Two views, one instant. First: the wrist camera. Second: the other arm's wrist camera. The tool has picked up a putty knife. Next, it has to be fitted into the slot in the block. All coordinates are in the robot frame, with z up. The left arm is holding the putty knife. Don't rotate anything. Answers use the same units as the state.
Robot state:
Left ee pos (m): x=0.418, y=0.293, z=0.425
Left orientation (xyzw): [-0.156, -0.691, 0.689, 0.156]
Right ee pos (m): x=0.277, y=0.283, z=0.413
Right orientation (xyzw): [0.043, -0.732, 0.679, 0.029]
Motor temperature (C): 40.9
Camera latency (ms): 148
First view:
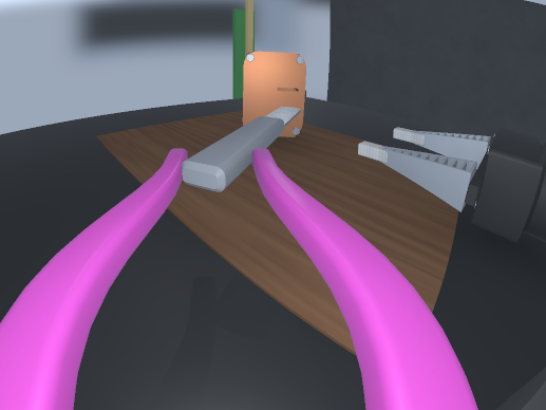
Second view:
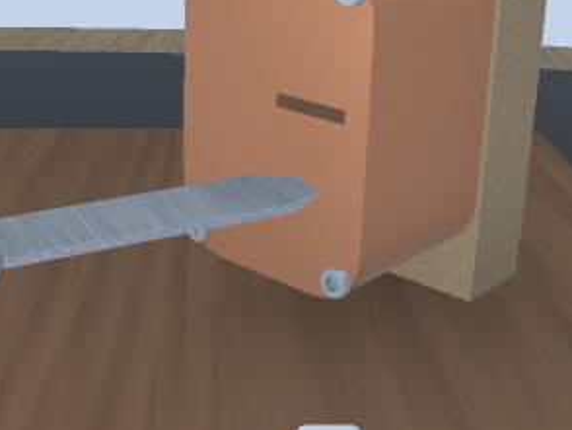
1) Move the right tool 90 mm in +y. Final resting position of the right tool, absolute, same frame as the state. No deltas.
x=0.277, y=0.373, z=0.413
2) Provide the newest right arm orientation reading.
[0.043, -0.732, 0.679, 0.029]
